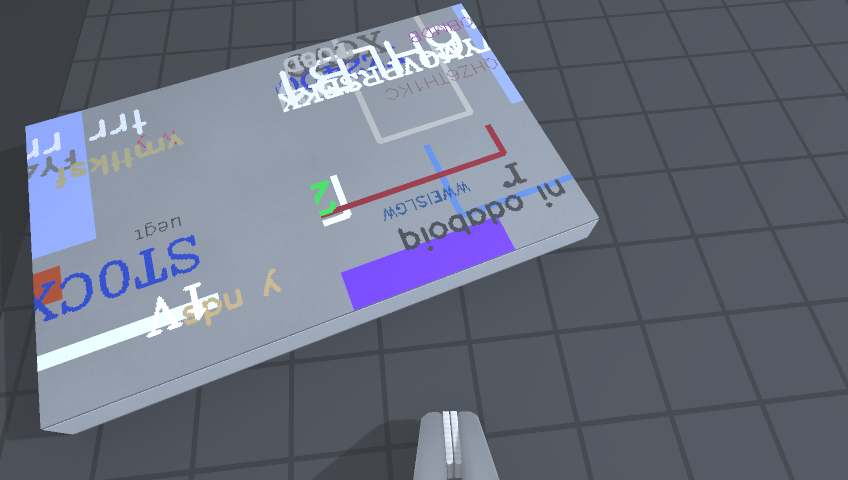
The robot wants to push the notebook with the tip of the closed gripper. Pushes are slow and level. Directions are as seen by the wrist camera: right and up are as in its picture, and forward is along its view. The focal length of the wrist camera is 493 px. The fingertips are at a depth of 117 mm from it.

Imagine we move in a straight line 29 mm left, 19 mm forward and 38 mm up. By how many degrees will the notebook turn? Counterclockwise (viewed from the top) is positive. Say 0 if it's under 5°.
0
